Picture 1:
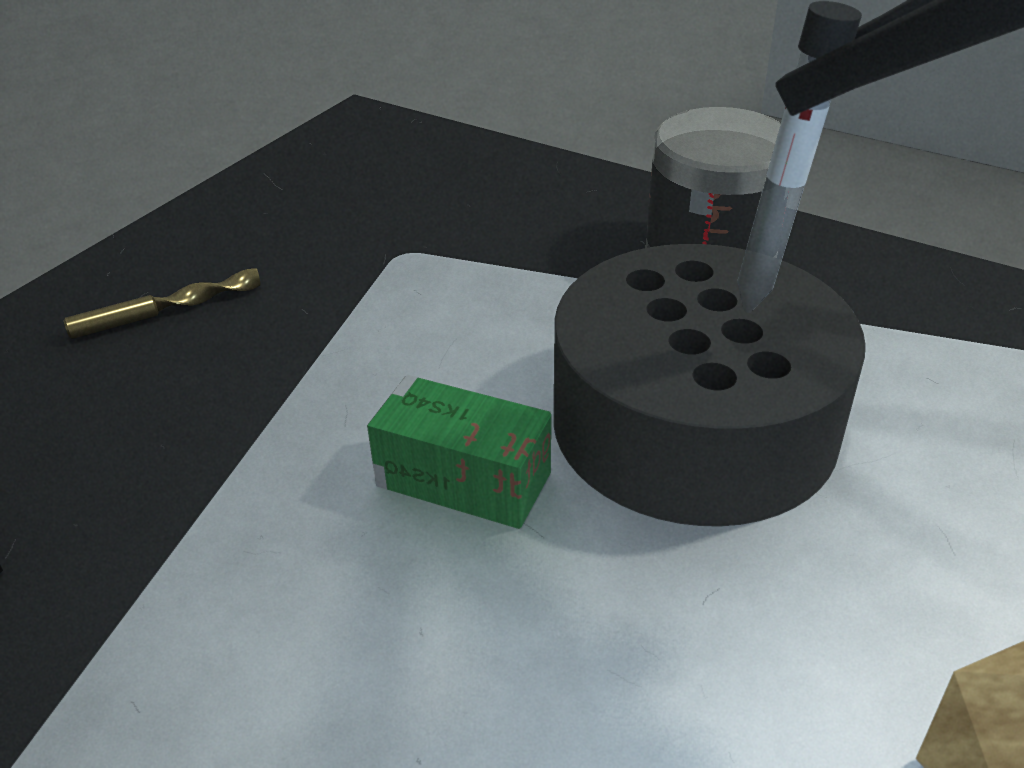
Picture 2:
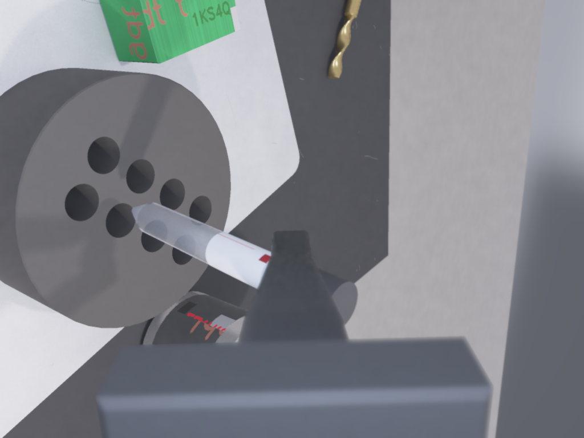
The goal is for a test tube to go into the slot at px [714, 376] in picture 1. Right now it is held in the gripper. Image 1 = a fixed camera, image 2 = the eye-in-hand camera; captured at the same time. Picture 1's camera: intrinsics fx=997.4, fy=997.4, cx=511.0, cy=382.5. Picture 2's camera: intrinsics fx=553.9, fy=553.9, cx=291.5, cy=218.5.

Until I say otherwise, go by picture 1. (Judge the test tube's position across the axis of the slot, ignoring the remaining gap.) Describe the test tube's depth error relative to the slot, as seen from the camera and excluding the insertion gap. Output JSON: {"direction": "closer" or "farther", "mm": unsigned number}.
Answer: {"direction": "farther", "mm": 18.4}
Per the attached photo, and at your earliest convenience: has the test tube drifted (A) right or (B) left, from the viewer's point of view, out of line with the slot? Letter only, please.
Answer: A
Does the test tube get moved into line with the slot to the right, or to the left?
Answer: left
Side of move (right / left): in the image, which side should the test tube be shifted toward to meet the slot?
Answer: Left
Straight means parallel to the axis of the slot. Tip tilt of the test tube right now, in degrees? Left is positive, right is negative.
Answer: +5.7°
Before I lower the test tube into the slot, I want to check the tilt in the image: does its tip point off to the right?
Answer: No
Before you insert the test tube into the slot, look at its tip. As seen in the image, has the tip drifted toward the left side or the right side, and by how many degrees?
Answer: The left side, 5.7 degrees
